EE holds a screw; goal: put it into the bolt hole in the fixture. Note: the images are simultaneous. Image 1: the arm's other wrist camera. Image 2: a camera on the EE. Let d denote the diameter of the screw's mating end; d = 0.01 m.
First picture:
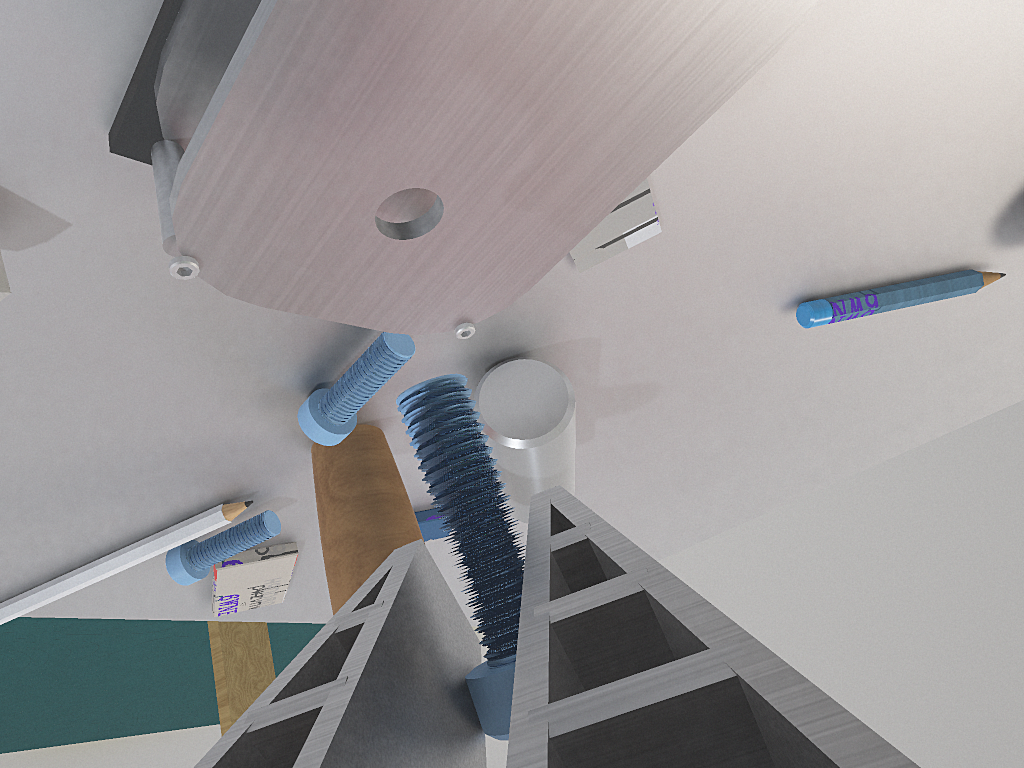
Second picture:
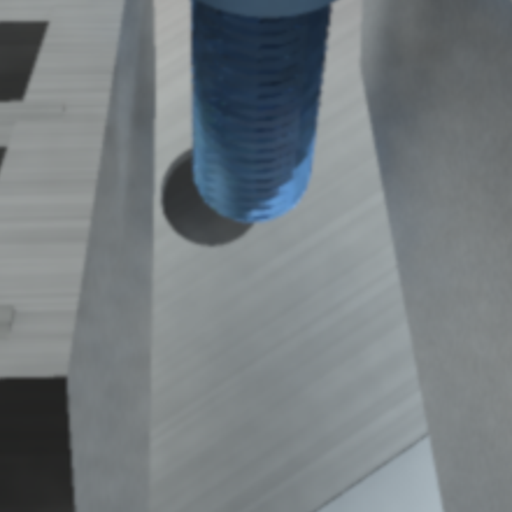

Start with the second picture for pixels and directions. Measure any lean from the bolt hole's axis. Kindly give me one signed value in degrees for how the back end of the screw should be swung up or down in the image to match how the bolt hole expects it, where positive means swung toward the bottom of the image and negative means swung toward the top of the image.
+15°
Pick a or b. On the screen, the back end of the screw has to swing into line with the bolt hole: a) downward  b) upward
a
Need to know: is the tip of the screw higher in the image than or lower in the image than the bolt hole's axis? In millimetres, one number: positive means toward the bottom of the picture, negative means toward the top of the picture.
+4.6
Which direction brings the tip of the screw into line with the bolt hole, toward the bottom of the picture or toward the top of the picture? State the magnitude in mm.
4.6 mm up
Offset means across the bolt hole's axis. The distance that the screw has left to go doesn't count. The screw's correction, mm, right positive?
-4.0 mm
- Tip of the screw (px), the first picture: (430, 388)
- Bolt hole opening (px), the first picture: (409, 215)
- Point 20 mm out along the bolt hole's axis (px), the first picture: (444, 316)
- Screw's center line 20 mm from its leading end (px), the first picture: (483, 535)
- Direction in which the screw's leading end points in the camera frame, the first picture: [-0.35, -0.92, 0.20]
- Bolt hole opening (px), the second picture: (211, 194)
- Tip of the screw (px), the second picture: (251, 171)
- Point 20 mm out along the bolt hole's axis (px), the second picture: (206, 151)
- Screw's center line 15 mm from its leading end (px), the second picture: (256, 77)
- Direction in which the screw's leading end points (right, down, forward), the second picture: [0.00, 0.59, 0.81]
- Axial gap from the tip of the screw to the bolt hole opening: 32.5 mm
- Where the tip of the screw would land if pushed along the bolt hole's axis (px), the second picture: (250, 238)
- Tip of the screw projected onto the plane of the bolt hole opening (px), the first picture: (373, 208)
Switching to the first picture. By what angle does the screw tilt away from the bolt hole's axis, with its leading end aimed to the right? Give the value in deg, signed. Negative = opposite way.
-2
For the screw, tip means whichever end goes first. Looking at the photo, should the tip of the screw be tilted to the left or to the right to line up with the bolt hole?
To the right.
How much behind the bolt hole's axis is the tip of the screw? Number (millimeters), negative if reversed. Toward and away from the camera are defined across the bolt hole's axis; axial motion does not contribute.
-3.7
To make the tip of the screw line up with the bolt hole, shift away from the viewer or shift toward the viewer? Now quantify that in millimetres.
3.7 mm away
